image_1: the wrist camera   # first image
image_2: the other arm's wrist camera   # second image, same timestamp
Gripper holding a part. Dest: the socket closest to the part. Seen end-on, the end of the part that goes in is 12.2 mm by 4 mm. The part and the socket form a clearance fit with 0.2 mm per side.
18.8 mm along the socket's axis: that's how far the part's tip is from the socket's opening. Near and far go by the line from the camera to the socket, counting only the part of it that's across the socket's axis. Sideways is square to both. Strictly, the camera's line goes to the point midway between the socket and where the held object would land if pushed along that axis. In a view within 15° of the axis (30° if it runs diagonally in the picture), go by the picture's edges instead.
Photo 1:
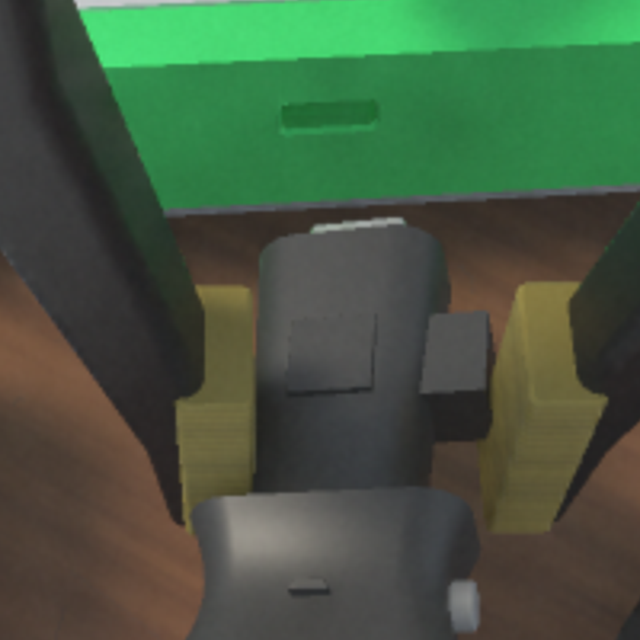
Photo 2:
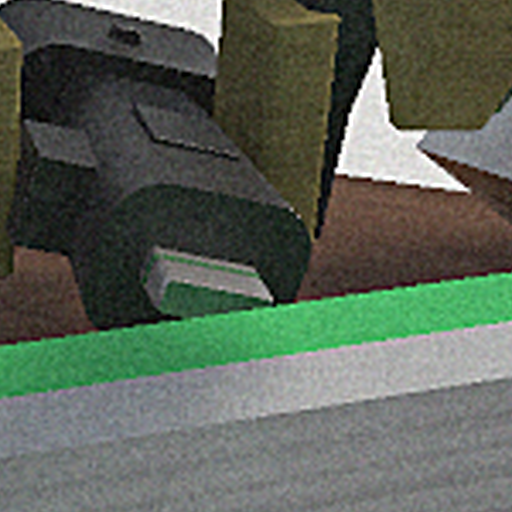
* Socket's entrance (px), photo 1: [329, 117]
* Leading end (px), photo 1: [359, 231]
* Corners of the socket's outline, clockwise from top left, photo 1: [282, 107], [378, 102], [374, 127], [281, 132]
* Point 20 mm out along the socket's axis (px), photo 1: [344, 239]
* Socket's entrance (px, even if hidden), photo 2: [320, 393]
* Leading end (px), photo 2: [215, 306]
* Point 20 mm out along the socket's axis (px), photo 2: [229, 297]
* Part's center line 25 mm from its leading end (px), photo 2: [158, 204]
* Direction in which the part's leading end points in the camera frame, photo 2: [0.11, 0.47, -0.87]
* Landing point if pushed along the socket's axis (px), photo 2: [300, 396]
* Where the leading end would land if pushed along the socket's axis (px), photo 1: [344, 117]
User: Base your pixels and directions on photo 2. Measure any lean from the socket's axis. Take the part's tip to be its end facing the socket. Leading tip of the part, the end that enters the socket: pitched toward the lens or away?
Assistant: Toward the lens
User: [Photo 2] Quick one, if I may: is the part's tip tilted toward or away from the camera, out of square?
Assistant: Toward
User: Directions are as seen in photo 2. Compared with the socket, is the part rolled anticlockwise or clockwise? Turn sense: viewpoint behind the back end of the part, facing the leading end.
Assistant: Anticlockwise
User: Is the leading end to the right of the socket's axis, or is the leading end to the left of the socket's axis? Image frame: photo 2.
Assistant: Left
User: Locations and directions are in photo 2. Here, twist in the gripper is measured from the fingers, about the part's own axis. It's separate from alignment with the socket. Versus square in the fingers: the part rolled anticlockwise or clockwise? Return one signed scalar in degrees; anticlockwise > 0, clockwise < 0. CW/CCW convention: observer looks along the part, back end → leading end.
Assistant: 15.6
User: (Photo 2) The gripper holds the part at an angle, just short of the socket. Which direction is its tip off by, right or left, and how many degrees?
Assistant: Left, 6.9 degrees
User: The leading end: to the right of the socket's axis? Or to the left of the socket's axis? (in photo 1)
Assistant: Right
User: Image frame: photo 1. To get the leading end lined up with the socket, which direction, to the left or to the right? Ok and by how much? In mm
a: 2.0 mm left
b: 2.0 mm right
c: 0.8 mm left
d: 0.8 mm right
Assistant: a
